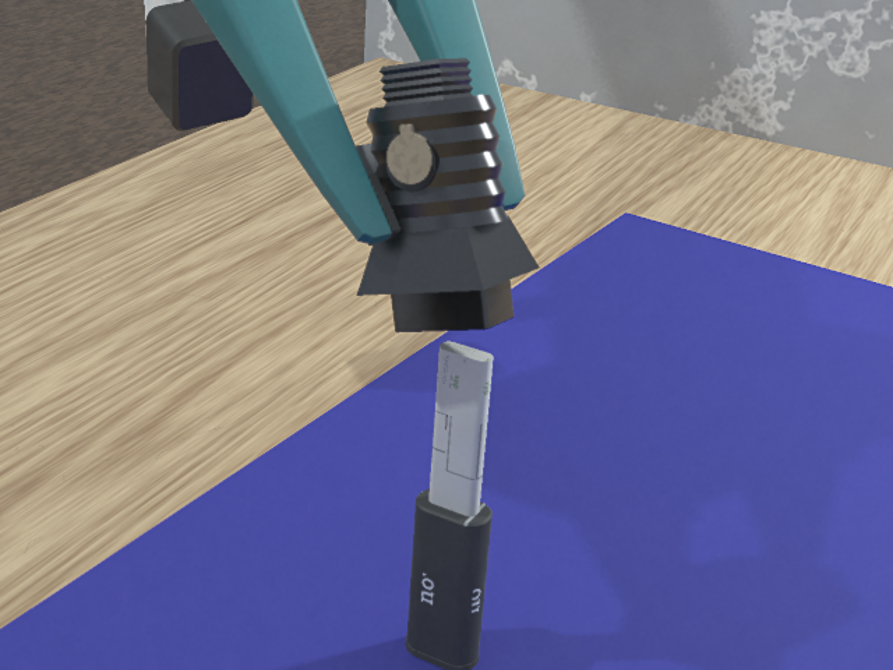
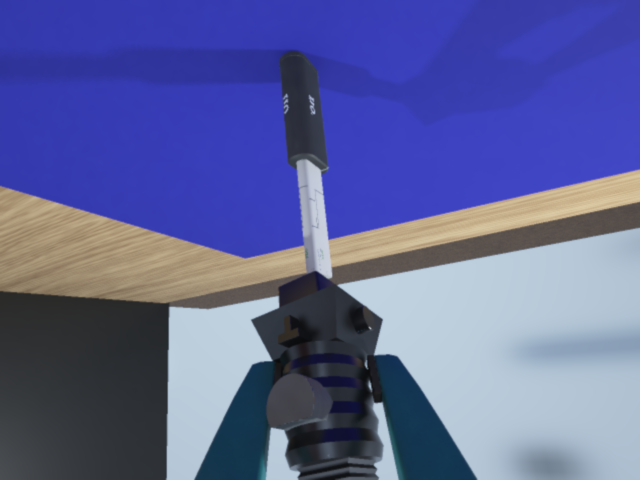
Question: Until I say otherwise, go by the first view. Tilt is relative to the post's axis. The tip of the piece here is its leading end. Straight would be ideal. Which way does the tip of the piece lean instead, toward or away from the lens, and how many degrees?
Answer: Toward the lens, 18°
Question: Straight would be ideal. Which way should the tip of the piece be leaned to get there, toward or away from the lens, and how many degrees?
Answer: Away from the lens, 18°
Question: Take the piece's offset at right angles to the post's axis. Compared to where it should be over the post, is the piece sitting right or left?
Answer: left
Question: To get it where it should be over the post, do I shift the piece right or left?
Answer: right
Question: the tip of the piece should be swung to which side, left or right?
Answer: left
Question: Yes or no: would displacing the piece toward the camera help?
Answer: Yes
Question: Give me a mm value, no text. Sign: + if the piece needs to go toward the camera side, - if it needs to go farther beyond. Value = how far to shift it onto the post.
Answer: 1
